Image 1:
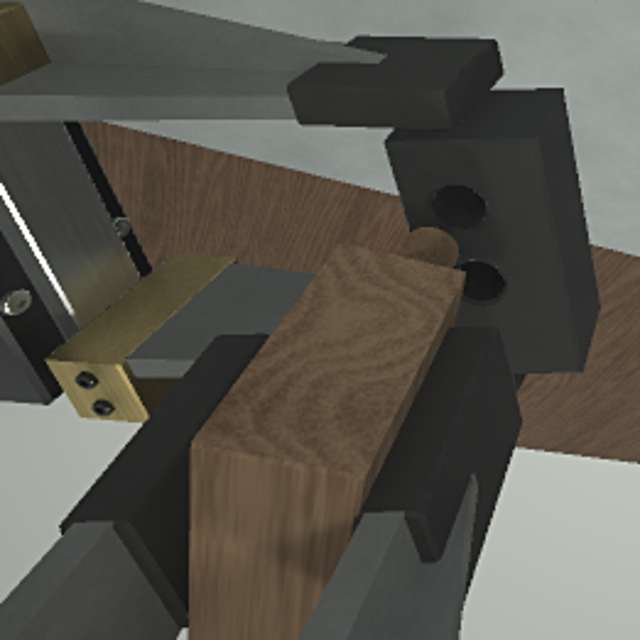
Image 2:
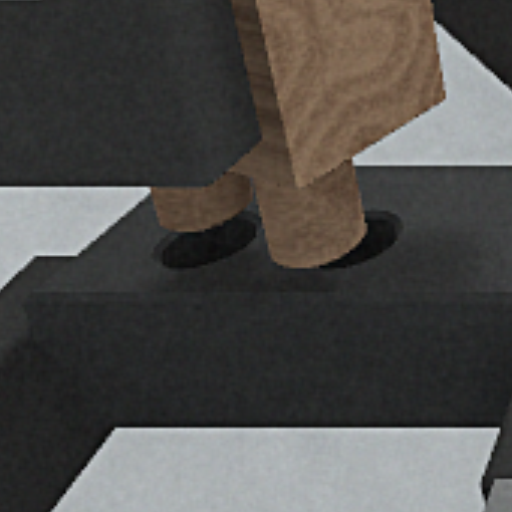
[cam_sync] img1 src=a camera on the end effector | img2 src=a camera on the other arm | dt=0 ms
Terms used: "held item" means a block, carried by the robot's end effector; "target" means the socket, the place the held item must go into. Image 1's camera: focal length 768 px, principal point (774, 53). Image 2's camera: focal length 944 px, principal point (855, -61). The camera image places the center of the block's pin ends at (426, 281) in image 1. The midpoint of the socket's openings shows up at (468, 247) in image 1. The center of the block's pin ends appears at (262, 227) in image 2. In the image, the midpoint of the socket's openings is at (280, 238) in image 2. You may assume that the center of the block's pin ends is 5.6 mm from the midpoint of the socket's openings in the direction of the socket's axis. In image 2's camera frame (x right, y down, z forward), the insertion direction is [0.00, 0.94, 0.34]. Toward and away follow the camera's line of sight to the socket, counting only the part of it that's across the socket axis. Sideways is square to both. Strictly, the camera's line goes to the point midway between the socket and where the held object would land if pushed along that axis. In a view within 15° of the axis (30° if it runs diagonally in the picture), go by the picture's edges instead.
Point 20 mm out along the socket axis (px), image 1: (420, 336)
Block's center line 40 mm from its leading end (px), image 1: (297, 514)
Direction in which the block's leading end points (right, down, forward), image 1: [-0.02, -0.44, 0.90]
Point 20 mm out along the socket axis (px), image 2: (241, 81)
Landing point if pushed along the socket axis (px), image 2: (273, 270)
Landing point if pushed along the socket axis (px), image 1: (439, 259)
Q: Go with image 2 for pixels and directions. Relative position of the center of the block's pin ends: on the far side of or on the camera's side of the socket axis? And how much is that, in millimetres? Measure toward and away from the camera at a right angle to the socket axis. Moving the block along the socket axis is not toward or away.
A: Camera's side, 5.8 mm
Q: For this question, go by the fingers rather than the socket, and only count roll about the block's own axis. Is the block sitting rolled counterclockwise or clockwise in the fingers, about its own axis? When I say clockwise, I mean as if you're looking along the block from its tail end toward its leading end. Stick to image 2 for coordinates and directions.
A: Clockwise
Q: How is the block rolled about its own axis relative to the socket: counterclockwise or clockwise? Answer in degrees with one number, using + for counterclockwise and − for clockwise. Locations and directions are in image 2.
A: -21
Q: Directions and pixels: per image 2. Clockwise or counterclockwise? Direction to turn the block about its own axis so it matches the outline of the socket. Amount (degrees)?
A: Counterclockwise, 21 degrees
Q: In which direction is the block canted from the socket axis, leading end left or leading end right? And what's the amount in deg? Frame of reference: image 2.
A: Left, 1 degree
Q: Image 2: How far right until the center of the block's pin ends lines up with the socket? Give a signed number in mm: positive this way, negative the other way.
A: +1.3
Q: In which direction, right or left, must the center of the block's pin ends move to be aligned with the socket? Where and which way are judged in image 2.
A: Right
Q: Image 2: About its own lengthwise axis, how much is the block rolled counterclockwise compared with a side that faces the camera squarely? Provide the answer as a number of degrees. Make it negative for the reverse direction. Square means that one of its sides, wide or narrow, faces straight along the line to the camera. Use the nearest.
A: +33
